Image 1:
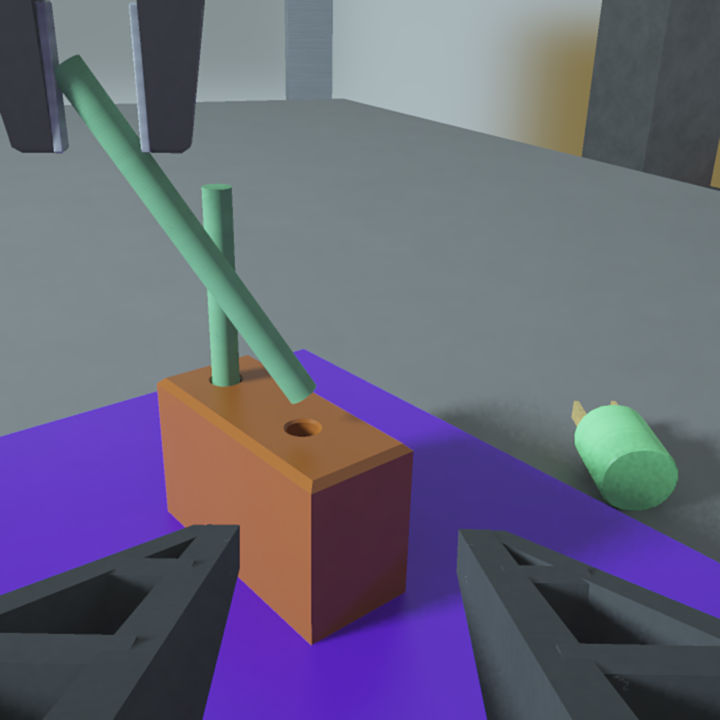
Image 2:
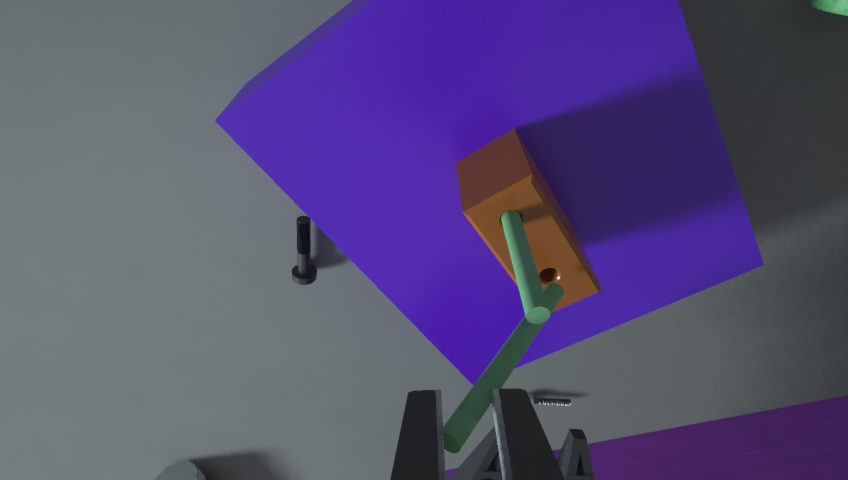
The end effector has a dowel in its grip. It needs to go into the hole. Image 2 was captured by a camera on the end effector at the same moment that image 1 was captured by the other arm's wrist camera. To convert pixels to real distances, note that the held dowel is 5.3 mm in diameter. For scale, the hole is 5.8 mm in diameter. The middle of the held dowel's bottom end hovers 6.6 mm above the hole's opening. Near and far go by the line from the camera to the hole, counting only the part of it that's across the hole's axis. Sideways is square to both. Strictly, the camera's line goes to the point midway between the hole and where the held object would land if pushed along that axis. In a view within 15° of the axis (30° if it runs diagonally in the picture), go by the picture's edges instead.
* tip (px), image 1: (303, 393)
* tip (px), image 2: (555, 290)
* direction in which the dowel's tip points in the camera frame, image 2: [0.54, -0.42, 0.73]
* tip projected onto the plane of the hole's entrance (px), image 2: (550, 276)
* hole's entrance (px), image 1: (302, 427)
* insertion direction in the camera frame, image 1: [-0.02, 0.92, 0.40]
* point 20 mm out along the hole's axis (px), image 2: (565, 323)
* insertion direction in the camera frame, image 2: [-0.01, -0.59, 0.81]
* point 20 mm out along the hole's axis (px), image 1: (302, 320)
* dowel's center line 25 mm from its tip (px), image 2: (522, 337)
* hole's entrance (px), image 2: (549, 276)
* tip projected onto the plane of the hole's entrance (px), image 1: (304, 427)
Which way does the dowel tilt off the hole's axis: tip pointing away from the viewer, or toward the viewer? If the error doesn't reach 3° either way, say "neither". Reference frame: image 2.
away
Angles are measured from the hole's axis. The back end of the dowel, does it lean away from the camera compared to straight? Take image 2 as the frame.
No
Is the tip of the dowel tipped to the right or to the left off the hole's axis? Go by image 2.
right
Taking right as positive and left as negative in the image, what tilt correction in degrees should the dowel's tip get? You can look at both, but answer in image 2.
-28.3°
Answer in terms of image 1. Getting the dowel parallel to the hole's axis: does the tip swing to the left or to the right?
left
